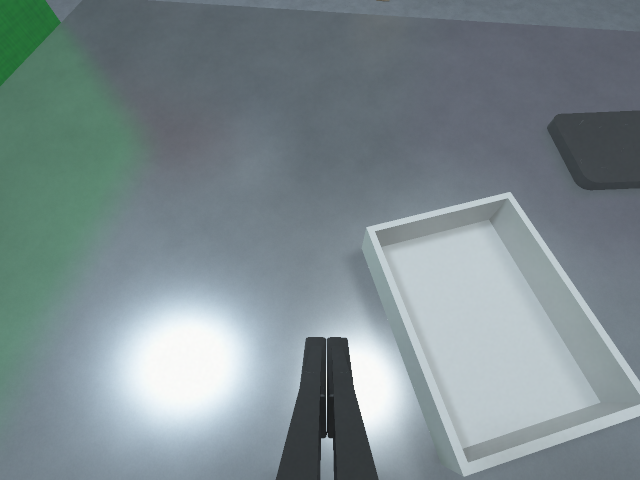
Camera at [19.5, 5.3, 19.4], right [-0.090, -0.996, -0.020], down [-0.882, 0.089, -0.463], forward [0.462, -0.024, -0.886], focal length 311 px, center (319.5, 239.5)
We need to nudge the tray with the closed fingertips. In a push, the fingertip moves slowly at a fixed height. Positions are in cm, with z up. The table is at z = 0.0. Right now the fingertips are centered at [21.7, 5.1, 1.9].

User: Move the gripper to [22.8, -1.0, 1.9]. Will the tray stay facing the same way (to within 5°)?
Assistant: Yes
